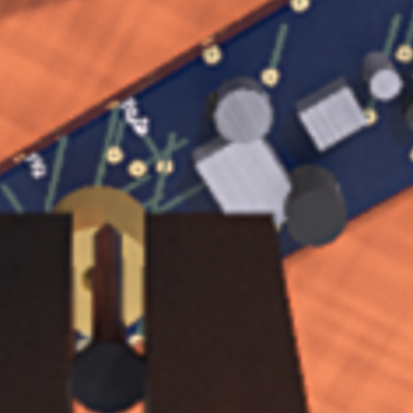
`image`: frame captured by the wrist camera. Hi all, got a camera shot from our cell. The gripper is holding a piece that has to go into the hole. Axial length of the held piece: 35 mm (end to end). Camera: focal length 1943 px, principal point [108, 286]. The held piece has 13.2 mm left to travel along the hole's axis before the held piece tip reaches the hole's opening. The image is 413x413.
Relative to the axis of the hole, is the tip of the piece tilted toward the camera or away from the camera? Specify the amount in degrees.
0°

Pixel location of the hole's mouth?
[98, 281]

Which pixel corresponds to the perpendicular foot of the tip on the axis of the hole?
[98, 331]

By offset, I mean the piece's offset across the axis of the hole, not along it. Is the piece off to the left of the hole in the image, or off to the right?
It's off to the right.

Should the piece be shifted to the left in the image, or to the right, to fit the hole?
It should be shifted to the left.

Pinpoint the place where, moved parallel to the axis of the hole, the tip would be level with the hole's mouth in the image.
[107, 179]

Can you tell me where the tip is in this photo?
[107, 224]

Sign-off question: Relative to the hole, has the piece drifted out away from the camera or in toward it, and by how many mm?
In toward the camera, 11.2 mm

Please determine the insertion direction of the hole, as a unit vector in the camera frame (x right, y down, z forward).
[0.00, -0.38, 0.93]

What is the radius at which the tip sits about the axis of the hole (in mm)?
11.2
